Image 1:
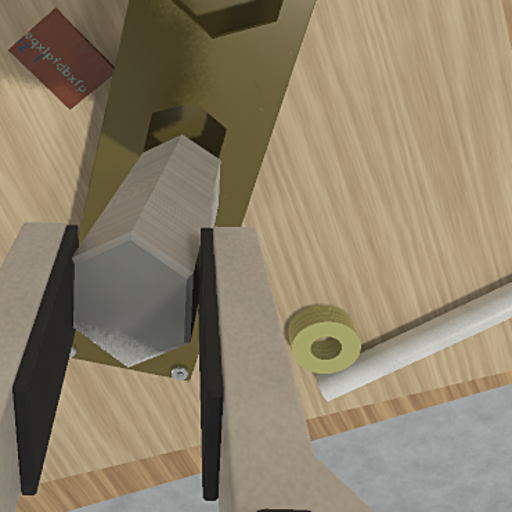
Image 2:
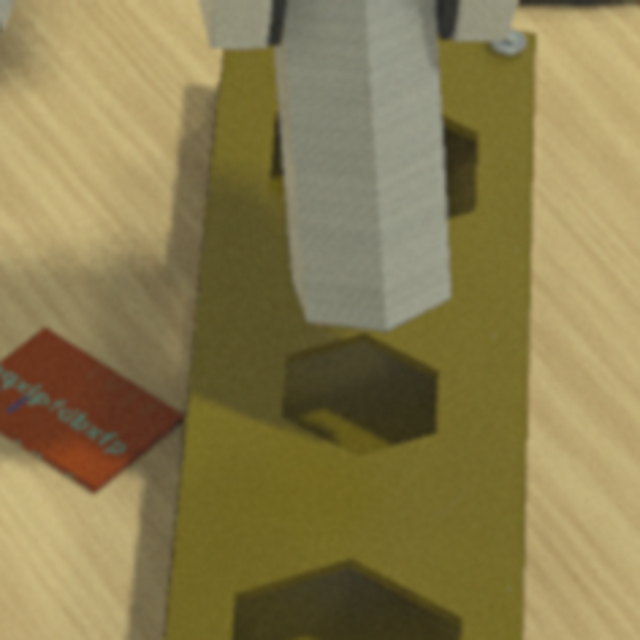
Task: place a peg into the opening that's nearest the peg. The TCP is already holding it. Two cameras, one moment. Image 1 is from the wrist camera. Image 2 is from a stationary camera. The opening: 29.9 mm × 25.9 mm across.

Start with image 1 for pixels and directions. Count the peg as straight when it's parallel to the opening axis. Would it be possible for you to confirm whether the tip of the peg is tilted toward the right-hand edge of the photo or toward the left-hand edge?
It is tilted toward the right-hand edge.
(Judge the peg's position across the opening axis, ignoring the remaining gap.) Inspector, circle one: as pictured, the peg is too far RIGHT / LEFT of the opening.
Left
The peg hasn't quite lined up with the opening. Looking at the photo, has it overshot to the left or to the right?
It has overshot to the left.
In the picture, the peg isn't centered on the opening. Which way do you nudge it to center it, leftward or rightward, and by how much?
Rightward, 1 mm
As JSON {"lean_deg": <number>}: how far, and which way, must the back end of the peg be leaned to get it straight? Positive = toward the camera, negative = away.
{"lean_deg": -13}
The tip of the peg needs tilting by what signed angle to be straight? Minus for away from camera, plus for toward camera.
+13°
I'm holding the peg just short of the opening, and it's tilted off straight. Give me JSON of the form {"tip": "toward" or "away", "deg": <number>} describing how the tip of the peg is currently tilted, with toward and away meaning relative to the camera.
{"tip": "away", "deg": 13}
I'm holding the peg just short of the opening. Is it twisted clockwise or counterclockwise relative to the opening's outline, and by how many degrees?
Counterclockwise, 12 degrees.
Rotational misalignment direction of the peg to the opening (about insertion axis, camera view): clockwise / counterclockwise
counterclockwise
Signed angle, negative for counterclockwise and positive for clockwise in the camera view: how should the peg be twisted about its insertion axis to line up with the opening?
12°
